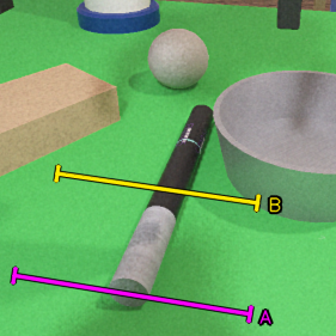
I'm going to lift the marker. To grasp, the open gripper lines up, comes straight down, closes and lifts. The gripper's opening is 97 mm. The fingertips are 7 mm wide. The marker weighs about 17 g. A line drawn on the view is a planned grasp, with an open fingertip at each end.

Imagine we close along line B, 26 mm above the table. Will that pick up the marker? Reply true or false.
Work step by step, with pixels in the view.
Open fingertips: (57, 173) and (257, 203)
Way in: clear.
Between the pads: nothing. They close 10 mm short of it.
Answer: false
